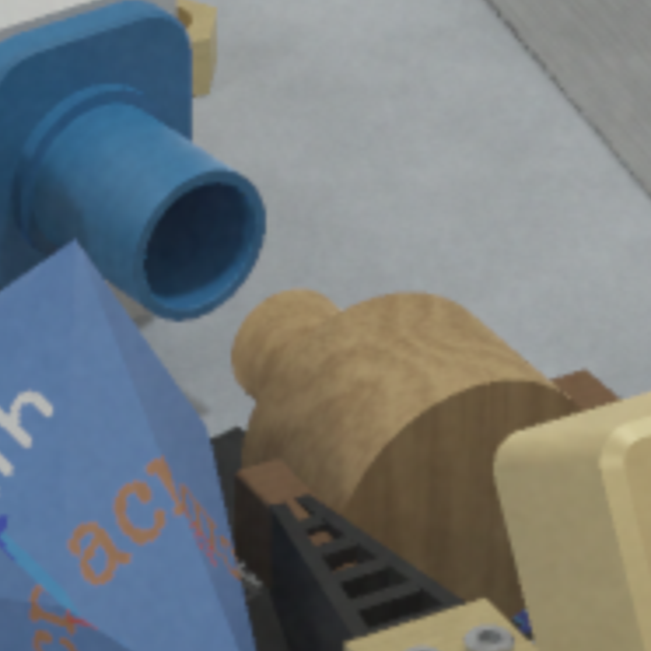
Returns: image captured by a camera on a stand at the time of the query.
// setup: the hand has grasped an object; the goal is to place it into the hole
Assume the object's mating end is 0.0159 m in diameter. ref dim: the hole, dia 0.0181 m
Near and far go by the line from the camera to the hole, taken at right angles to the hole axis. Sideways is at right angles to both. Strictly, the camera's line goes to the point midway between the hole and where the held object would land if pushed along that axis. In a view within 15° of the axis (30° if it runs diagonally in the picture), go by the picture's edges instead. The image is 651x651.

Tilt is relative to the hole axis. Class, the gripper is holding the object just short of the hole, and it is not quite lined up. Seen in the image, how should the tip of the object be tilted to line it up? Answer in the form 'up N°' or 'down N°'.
down 6°
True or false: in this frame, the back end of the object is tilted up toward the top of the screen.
False
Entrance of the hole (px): (200, 246)
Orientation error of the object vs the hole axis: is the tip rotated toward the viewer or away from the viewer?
Away
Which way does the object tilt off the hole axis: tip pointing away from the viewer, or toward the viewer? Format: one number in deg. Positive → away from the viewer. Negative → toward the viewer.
+6
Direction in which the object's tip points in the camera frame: [-0.50, -0.48, 0.72]
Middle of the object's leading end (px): (283, 342)
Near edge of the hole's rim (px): (160, 219)
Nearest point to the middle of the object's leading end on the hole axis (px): (326, 331)
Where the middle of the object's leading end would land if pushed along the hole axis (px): (158, 256)
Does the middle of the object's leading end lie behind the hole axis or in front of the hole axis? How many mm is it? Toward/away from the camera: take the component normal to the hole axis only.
6 mm in front
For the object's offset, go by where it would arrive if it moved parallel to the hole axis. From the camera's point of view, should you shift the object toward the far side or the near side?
The far side
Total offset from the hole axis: 7 mm
